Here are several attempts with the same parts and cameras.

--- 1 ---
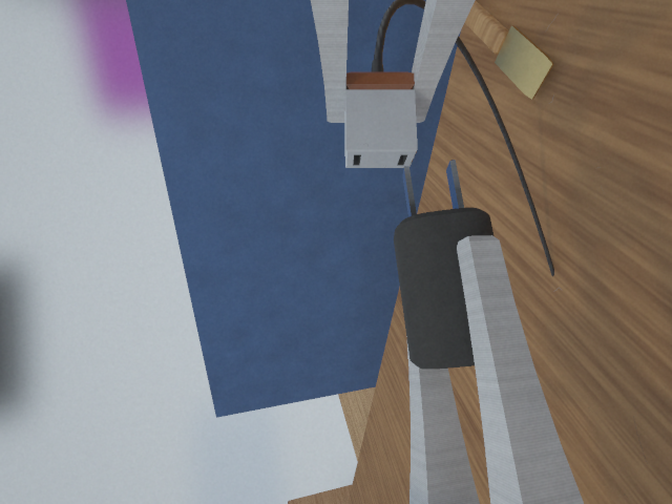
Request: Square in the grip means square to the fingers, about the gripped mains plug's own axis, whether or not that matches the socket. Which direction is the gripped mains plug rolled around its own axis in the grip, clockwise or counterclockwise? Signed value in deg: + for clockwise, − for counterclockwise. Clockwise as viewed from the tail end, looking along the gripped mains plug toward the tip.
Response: -19
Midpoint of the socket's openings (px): (379, 160)

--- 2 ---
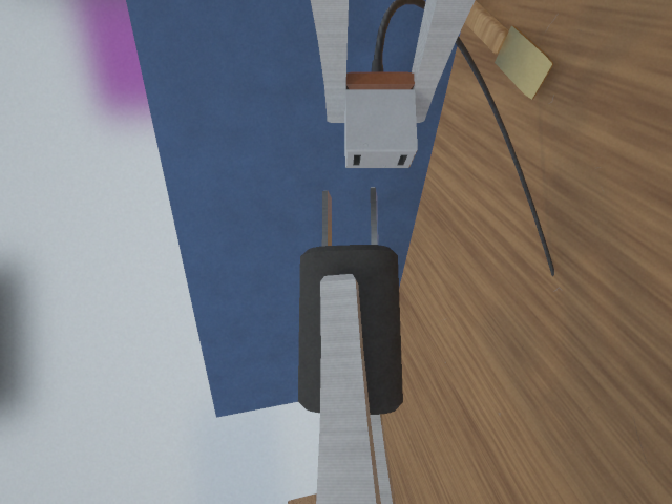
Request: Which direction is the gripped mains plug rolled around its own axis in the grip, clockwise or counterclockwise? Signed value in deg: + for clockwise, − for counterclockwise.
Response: 0
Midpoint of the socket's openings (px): (379, 160)

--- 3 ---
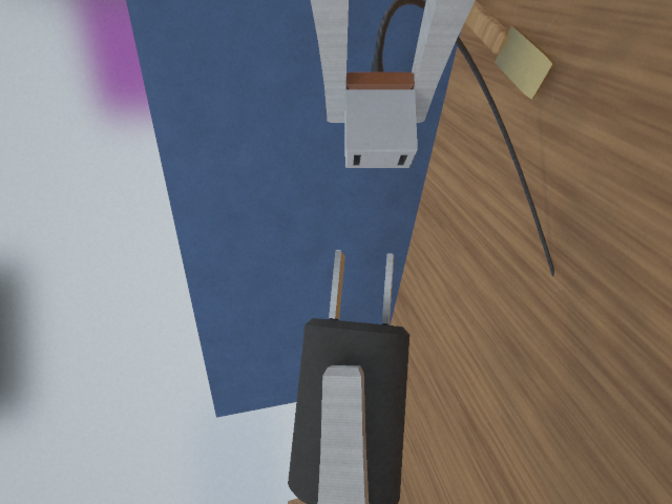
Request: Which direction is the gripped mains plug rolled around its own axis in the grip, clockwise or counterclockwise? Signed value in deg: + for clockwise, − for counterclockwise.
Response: 0
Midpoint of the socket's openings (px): (379, 160)

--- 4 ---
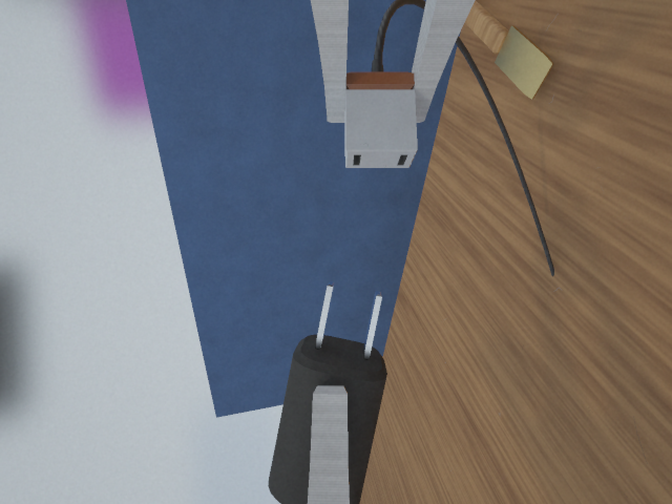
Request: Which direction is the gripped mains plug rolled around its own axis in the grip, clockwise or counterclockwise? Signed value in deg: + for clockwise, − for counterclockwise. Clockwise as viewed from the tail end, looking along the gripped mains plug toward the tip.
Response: 3
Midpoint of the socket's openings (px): (379, 160)
